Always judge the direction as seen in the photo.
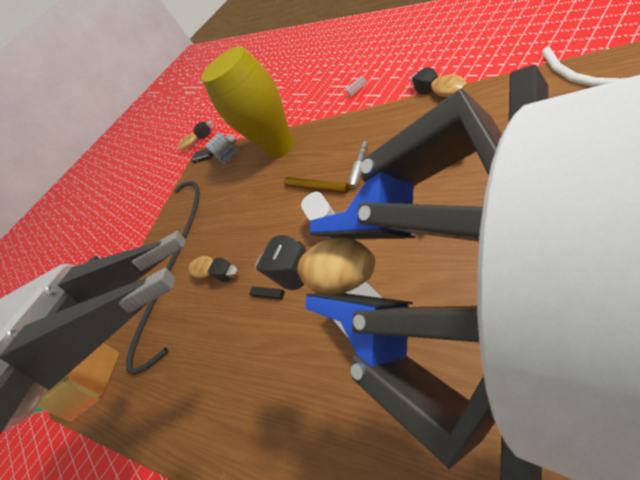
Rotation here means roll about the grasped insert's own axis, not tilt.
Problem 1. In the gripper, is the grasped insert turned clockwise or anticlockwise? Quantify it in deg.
27 degrees clockwise
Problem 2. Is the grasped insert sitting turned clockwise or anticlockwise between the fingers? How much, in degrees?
27 degrees clockwise
